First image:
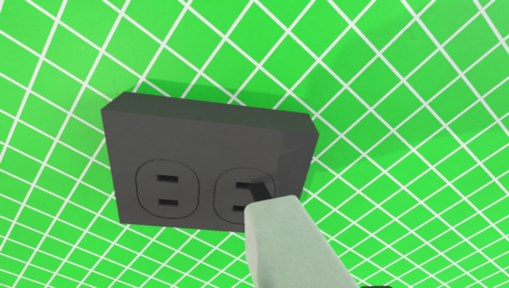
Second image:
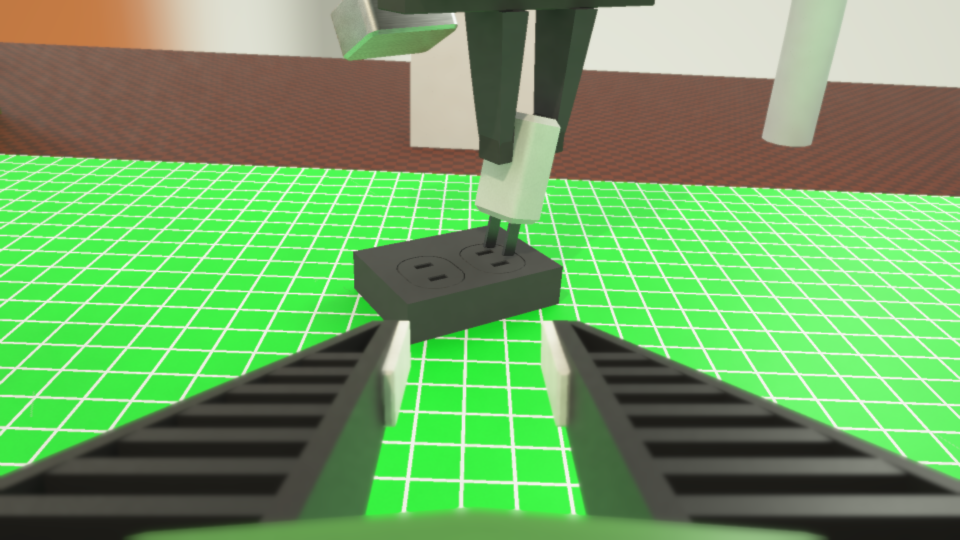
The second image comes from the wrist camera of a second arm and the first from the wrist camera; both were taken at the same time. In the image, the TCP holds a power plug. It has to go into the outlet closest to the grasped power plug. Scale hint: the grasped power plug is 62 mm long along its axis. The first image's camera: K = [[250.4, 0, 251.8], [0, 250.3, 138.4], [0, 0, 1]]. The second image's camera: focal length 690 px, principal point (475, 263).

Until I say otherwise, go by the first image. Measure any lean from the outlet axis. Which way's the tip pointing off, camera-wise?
Away from the camera.
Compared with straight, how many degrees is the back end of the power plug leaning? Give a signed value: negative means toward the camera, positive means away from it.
-3.7°
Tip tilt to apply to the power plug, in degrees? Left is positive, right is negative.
-14.8°
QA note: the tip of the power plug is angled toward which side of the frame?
Left
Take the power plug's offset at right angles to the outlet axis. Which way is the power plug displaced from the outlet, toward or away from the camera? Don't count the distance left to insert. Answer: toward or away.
toward
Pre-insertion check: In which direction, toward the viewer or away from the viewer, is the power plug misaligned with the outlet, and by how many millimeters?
Toward the viewer, 2 mm
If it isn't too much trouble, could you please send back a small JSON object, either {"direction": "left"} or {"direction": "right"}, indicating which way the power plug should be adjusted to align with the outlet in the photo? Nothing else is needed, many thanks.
{"direction": "left"}
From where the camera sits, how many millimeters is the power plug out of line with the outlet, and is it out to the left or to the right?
5 mm, to the right
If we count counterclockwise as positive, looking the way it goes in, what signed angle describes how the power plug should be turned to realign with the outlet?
-7.7°
